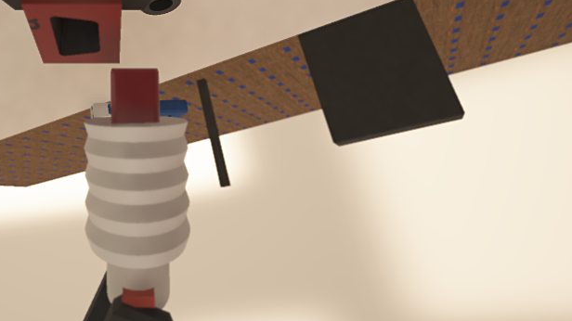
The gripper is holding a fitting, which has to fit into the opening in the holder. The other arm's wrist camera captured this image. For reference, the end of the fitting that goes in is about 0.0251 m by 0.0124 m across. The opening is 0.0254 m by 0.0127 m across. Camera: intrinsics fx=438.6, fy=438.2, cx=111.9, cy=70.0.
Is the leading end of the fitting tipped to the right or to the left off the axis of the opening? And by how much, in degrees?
1° left
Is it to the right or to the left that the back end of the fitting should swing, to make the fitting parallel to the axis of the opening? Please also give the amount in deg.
1° left
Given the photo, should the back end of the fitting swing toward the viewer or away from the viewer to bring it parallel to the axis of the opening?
Toward
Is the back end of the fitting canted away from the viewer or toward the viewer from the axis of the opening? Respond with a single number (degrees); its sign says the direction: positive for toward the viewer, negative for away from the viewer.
-19
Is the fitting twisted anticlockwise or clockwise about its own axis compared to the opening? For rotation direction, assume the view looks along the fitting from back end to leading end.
Anticlockwise
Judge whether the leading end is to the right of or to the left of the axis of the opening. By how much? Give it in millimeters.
16.2 mm right
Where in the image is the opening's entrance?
(77,38)
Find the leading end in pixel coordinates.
(134,70)
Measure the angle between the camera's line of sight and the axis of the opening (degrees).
64
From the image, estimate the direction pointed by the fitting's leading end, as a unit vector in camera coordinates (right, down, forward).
[-0.01, -1.00, 0.05]
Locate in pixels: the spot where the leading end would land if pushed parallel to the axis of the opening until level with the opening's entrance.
(134,39)
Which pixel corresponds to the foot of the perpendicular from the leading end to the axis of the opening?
(76,68)
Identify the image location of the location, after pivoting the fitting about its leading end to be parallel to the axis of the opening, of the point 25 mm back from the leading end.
(136,160)
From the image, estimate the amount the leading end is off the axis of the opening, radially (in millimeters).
16.3
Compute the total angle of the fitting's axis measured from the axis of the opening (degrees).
19
